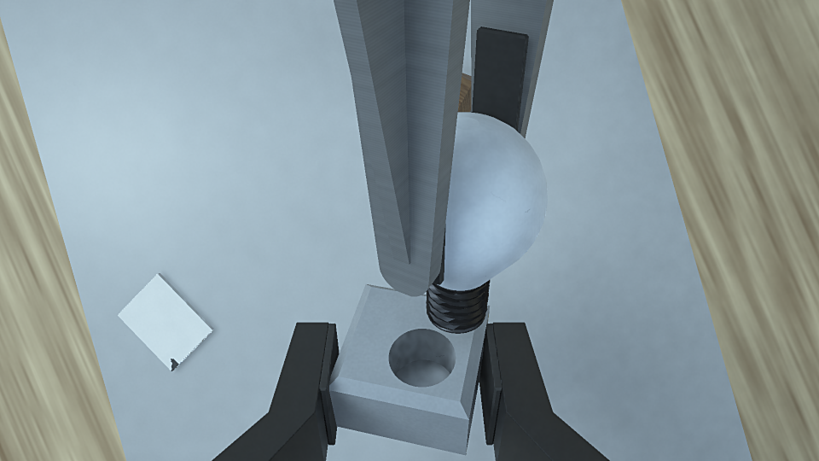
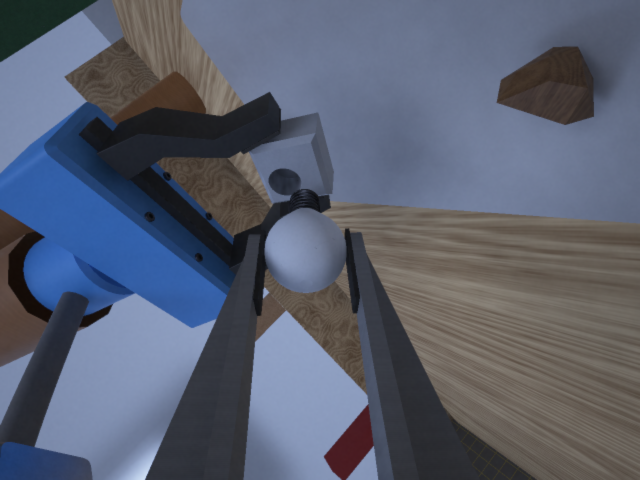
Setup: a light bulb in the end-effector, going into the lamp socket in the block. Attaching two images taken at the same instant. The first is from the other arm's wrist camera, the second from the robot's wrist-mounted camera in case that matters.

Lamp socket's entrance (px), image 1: (422,356)
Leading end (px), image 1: (456,312)
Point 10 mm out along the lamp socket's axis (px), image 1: (421,331)
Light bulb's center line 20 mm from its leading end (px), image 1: (459,246)
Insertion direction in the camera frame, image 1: [0.03, 0.70, 0.72]
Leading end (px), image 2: (304,200)
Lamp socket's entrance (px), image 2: (285,182)
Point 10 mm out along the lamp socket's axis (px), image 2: (282,196)
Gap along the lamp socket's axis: 7.7 mm
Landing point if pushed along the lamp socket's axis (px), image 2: (306,189)
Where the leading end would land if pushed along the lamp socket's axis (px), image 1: (455,331)

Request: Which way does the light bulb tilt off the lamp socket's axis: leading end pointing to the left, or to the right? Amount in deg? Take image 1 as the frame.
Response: 1° left

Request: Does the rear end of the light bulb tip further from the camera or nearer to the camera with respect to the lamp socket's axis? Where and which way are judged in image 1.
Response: Further

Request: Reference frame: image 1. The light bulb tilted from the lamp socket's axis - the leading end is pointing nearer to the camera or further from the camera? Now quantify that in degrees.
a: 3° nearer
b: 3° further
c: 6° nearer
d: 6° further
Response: c

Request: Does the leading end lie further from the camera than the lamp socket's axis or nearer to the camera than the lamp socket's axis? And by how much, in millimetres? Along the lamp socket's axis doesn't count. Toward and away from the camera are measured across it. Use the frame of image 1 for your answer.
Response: 7.1 mm further

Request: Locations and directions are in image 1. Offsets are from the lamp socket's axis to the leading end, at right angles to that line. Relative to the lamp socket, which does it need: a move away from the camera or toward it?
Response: toward

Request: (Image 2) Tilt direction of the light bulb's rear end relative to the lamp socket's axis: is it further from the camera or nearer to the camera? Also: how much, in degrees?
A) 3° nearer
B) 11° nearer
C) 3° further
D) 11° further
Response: A

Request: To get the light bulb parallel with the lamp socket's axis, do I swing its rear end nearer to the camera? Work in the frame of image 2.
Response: No
